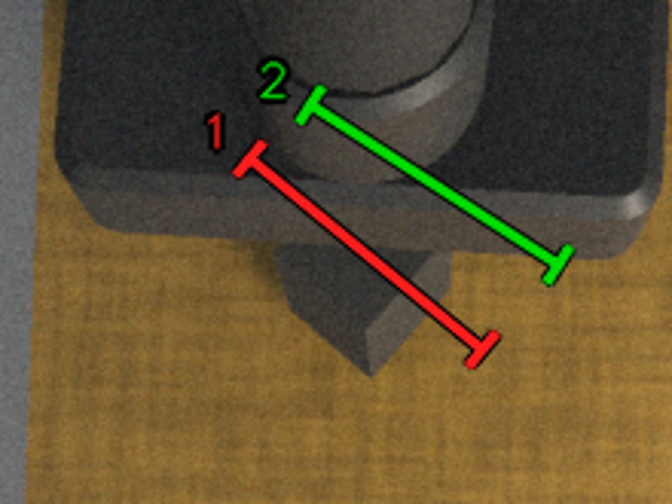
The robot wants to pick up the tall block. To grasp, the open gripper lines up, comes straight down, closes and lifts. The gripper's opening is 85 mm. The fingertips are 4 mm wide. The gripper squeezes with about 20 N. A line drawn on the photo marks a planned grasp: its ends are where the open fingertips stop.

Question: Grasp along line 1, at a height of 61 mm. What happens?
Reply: It's held firmly, and lifts cleanly.
